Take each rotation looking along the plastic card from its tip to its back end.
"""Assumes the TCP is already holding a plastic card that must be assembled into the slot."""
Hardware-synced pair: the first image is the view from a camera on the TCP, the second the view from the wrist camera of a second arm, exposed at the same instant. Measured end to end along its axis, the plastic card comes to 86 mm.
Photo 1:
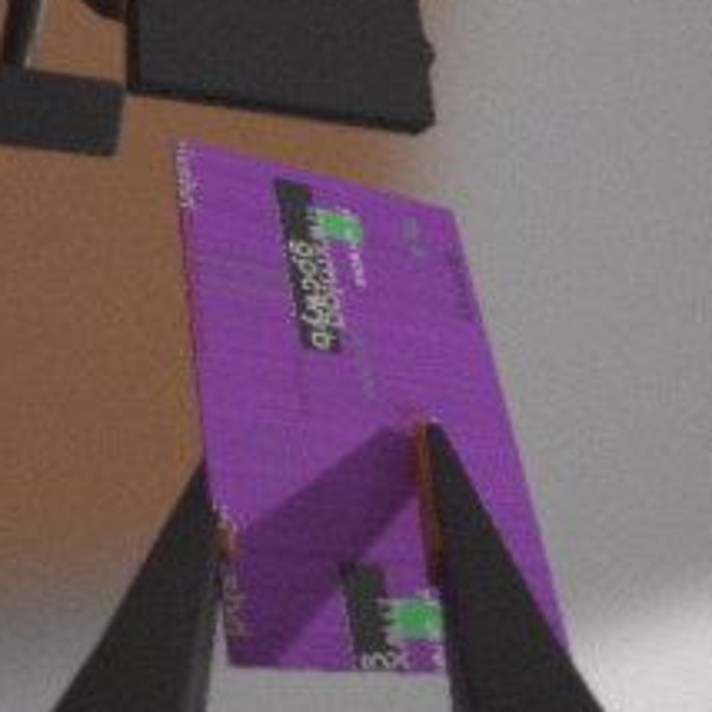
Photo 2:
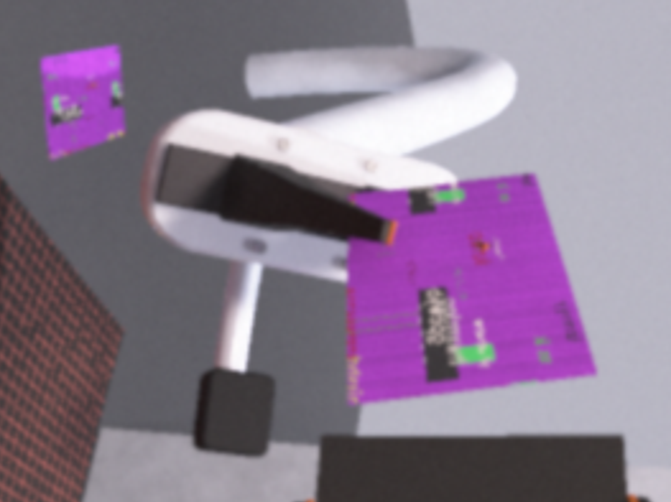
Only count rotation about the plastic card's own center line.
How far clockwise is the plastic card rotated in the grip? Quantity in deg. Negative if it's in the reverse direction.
-30

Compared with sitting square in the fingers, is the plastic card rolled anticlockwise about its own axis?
yes

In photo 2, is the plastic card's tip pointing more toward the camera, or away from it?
toward
